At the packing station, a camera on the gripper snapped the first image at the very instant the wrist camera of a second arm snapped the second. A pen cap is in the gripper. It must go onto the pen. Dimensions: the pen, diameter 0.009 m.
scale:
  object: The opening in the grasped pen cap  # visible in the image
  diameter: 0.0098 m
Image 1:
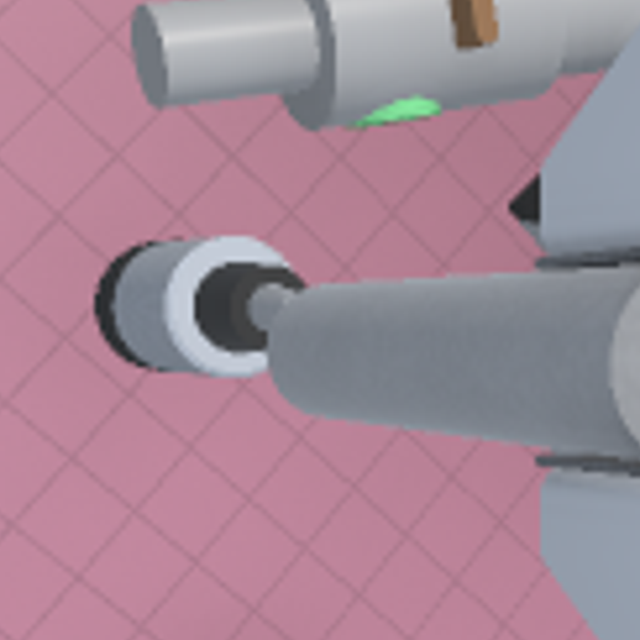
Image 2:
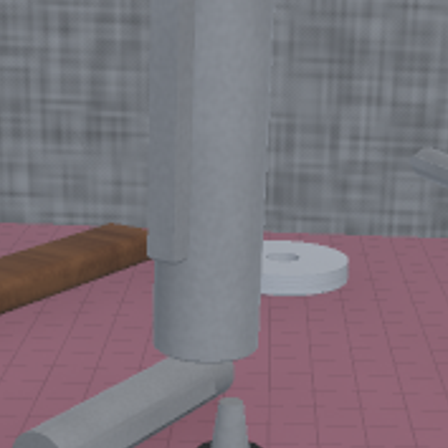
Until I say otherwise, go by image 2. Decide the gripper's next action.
Move the pen cap 3 mm to the right and 2 mm toward the viewer. Then push it straight on.
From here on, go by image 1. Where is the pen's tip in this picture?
(296, 308)
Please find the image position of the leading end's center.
(329, 351)
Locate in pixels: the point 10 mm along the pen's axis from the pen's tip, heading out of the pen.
(340, 309)
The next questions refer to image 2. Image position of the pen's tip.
(231, 401)
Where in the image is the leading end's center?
(205, 345)
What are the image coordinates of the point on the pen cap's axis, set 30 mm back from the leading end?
(214, 71)
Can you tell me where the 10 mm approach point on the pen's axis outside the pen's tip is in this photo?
(233, 316)
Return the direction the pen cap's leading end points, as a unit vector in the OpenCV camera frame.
[-0.06, 0.94, 0.35]
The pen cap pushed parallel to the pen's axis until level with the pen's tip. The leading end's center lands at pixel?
(204, 393)
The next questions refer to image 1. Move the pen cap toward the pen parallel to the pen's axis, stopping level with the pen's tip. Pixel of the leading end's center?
(304, 349)
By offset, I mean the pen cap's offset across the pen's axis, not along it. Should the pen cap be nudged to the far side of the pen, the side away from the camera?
No
